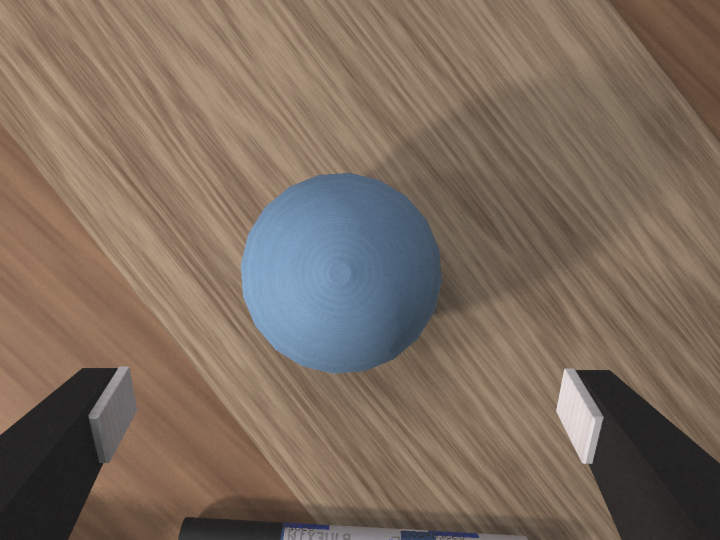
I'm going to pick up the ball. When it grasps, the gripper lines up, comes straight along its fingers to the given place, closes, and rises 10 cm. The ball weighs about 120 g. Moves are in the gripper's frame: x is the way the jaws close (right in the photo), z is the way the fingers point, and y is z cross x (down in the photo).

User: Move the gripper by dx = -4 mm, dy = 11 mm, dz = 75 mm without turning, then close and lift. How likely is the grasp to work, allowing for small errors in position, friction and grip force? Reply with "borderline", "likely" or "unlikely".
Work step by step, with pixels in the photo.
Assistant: Open fingertips: (201, 284) and (473, 285)
Their height above the table: 45 mm
Way in: clear.
The fingers overlap it by 26 mm from their tips.
Width at the pads: 68 mm
Once gripped, the pads press on it about 10° from head-on.
Weight: about 120 g
Center of mass: (341, 273)
The pads can hold that.
Answer: likely

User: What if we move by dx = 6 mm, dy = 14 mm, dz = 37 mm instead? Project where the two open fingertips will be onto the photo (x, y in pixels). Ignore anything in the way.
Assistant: (207, 352) and (532, 354)

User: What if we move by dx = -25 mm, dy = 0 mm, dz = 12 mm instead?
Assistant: (43, 357) and (438, 359)

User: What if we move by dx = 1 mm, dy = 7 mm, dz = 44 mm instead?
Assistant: (191, 317) and (511, 319)

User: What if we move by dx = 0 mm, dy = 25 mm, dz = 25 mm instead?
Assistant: (177, 408) and (516, 409)
